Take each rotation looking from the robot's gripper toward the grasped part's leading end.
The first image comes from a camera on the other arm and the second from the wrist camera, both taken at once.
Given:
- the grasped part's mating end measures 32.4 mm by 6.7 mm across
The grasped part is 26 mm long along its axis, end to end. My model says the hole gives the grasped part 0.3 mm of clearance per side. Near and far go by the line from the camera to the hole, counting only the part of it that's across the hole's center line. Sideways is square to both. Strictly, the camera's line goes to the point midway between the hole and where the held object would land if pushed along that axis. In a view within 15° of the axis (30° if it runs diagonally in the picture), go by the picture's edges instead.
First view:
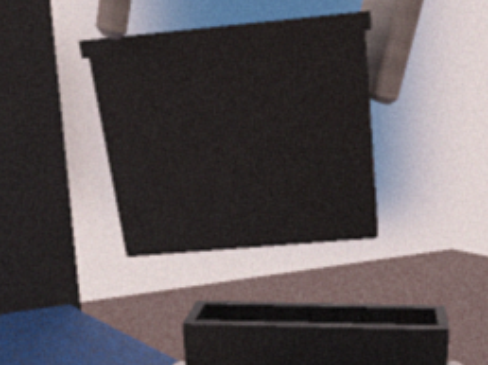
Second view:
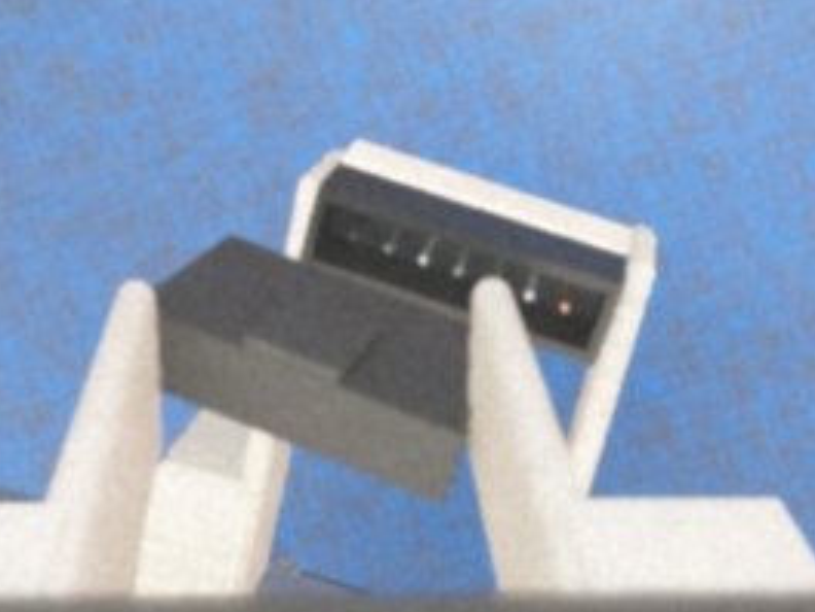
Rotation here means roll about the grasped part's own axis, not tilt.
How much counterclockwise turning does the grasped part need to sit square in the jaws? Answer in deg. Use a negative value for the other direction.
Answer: 16
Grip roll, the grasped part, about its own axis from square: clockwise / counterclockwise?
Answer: Clockwise
